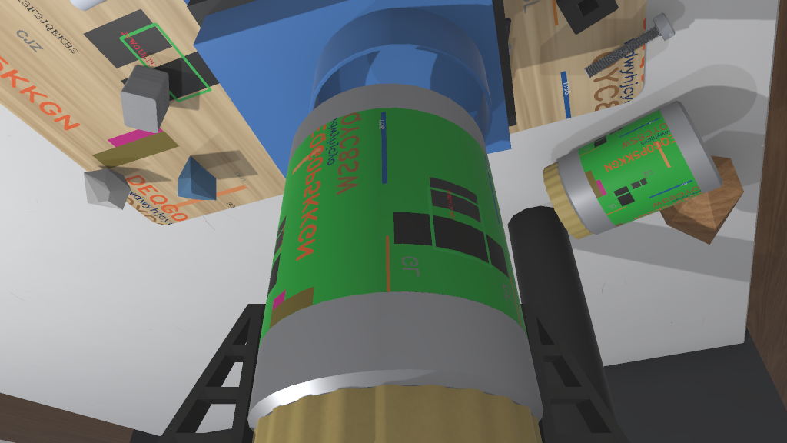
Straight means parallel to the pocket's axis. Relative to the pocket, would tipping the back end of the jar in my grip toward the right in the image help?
No
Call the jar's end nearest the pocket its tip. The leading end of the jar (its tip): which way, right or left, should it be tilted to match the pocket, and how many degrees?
Right, 2°
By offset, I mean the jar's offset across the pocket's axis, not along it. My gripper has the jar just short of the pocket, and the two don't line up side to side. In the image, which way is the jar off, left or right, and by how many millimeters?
Left, 4.4 mm
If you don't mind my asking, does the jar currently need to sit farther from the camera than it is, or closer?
farther
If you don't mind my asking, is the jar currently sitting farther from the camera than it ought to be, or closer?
closer
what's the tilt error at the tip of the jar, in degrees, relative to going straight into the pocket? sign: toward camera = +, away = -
-2°
